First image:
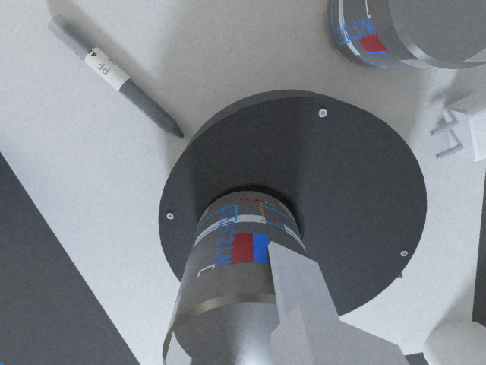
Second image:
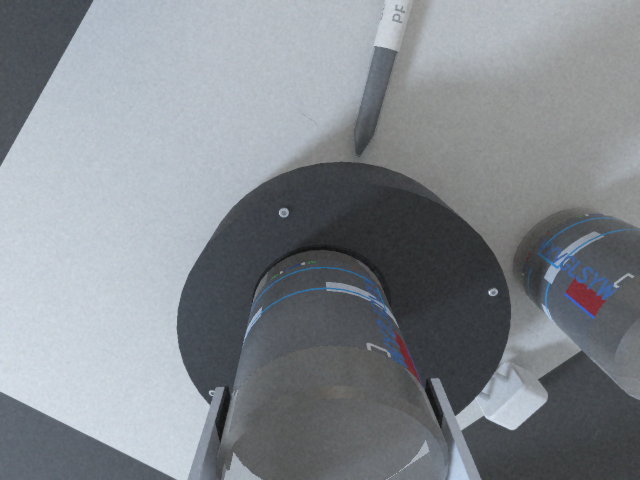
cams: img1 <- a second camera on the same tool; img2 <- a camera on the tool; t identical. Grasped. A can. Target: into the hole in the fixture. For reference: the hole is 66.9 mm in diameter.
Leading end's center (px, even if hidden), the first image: (246,235)
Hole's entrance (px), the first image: (251,231)
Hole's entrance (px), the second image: (321,307)
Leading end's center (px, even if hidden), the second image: (319,308)
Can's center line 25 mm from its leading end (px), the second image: (321,340)
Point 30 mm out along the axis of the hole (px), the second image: (323,346)
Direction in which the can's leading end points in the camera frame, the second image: [-0.04, -0.39, 0.92]
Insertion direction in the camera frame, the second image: [-0.02, -0.41, 0.91]
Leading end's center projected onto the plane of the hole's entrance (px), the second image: (319,303)
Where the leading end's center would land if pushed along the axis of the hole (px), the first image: (246,231)

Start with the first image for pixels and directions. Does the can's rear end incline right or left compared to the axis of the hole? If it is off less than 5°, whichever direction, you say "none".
none

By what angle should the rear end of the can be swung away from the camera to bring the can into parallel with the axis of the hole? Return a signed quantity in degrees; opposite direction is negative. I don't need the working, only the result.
1.7

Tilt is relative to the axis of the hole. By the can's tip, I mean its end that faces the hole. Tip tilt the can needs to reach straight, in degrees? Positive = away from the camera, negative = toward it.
-1.7°

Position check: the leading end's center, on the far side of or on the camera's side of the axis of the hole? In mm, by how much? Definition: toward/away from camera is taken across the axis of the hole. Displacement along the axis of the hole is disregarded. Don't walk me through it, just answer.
0.6 mm to the camera's side

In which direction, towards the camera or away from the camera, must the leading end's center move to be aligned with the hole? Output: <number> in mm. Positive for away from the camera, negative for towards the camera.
0.6

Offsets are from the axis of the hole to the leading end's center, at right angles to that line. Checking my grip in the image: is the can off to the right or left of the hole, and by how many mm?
Left, 3.1 mm

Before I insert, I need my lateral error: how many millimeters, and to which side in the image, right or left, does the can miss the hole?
3.1 mm, left

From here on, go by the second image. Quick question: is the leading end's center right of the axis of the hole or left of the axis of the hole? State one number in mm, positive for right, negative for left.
-1.2

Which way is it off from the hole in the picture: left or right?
Left
